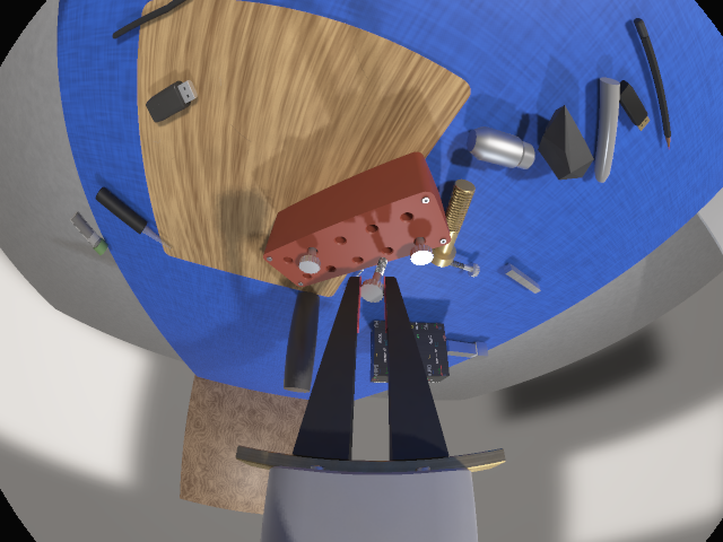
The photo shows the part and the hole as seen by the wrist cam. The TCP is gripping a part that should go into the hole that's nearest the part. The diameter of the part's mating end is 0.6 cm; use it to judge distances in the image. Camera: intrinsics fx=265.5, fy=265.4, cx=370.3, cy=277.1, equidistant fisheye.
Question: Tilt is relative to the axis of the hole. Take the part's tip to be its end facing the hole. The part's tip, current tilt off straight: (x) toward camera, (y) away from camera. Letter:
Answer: y

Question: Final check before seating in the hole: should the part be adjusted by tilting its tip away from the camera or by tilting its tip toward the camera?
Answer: It should be adjusted by tilting its tip 18° toward the camera.

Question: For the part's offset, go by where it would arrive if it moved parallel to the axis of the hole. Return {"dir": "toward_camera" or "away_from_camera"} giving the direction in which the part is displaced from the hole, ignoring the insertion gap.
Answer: {"dir": "away_from_camera"}

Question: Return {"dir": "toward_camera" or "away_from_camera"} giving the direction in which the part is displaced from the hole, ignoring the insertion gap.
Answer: {"dir": "away_from_camera"}

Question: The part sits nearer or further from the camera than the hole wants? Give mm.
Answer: Further, 4.2 mm.

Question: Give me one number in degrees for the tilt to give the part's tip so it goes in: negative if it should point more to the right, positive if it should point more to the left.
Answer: +12°

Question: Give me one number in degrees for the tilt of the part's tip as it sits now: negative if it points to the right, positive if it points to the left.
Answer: -12°

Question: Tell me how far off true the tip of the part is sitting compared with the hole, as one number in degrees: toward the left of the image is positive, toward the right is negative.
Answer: -12°

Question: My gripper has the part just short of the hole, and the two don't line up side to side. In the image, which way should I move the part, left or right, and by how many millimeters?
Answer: Right, 3.0 mm

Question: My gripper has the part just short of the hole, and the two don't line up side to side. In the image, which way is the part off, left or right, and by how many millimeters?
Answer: Left, 3.0 mm

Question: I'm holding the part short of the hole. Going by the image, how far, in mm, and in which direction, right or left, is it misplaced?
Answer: 3.0 mm, left
